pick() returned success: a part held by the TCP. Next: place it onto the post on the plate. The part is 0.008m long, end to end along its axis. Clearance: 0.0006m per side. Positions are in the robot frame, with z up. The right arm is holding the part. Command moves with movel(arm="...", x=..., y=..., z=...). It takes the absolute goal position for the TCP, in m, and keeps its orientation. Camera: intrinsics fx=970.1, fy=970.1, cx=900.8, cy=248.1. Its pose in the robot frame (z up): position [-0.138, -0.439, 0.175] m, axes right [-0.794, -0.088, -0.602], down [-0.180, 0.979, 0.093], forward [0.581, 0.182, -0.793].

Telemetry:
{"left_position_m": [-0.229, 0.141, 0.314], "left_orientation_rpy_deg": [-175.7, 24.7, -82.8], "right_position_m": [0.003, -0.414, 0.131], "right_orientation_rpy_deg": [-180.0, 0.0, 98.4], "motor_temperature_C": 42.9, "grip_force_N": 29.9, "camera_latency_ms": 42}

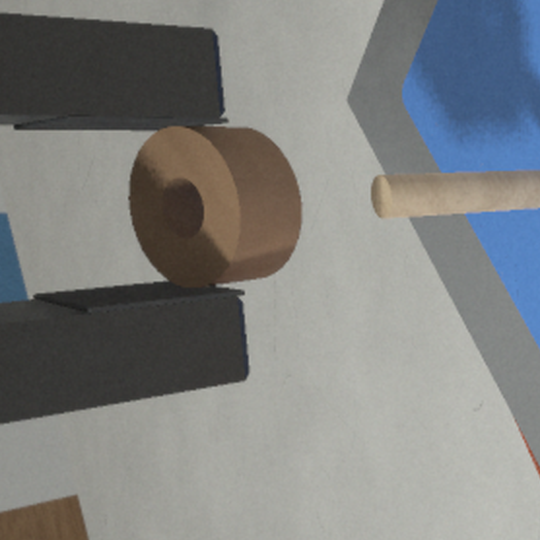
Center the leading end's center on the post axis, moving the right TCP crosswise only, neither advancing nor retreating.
movel(arm="right", x=0.002, y=-0.414, z=0.131)
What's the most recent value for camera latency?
42 ms
